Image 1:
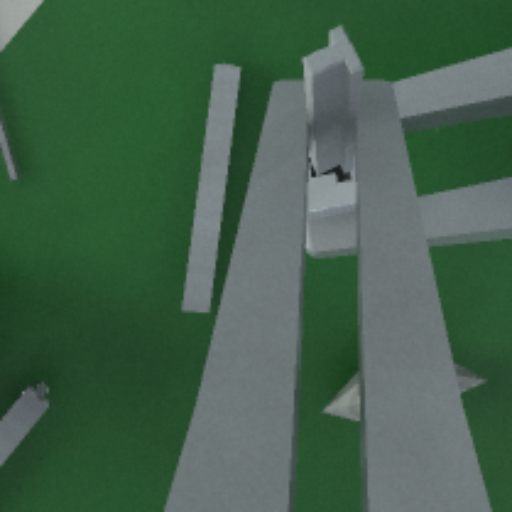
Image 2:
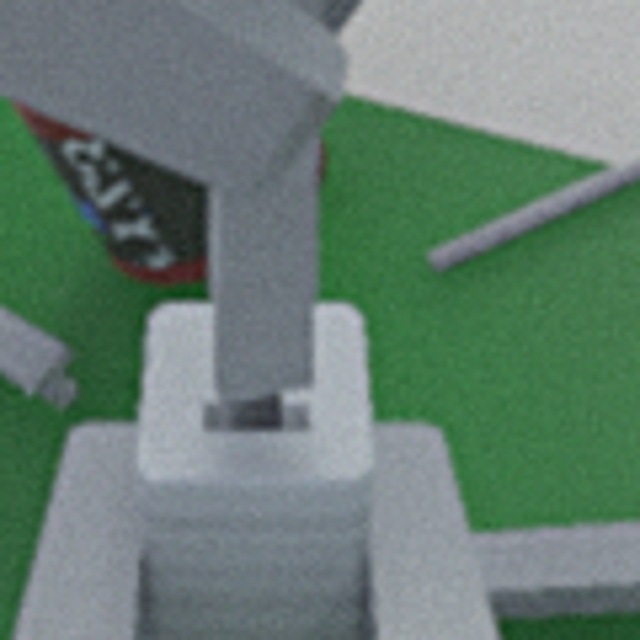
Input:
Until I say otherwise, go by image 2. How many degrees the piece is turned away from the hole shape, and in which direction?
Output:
16° counterclockwise
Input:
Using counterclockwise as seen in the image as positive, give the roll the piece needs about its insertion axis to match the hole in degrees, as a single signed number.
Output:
-16
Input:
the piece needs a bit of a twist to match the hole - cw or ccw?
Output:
cw
